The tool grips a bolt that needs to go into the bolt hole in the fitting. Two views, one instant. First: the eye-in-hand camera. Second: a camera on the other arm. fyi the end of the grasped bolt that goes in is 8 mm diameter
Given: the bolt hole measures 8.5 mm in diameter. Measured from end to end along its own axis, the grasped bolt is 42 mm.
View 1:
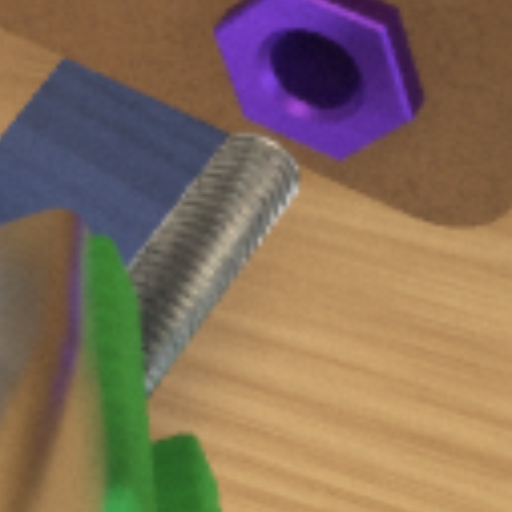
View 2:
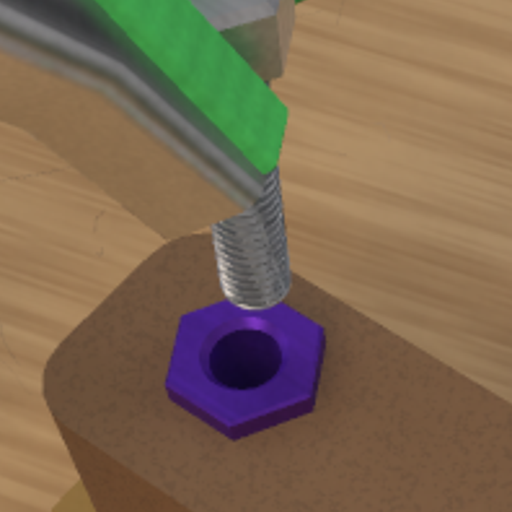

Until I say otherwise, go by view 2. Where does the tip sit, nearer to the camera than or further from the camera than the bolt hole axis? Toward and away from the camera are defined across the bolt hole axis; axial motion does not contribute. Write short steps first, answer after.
View 2: tip at [256, 283], bolt hole at [244, 353]
View 1: tip at [262, 165], bolt hole at [309, 76]
Let g be the gap along the axis, d the offset away from view 2's camera, and s the offset to the right in view 2
s ≈ 3.1 mm
In view 2 it looks 7.1 mm out along the axis: 0.61 g + 0.79 d - 0.01 s = 7.1
In view 1 it looks 0.9 mm across the axis (right is positive): 0.89 d - 0.45 s = 0.9
Solving: g = 8.4 mm, d = 2.6 mm
=> Further

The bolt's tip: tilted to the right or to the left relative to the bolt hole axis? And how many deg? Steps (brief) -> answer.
Tip at [256, 283]
30 mm back along its center line: [226, 74]
If it were straight, that would be at [210, 73]
The difference has a component of 15.6 px to the right
At about 10.71 px/mm, that's 15.6 / 10.71 = 1.5 mm
Its back end leans asin(1.5 / 30) = 3° that way, so its tip points to the left
=> 3° left

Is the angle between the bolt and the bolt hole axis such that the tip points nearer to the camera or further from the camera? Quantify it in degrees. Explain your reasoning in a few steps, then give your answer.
If it were straight, the bolt would be seen about 40° from end-on
It's seen about 39° from end-on
Its back end leans 40 - 39 = 1° nearer to the camera, so its tip points further from the camera
=> 1° further
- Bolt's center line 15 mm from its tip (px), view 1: [179, 276]
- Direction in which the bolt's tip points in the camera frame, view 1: [0.54, -0.66, 0.53]
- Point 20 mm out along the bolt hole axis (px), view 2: [215, 235]
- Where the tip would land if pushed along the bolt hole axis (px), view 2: [266, 330]
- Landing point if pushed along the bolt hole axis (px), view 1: [300, 108]
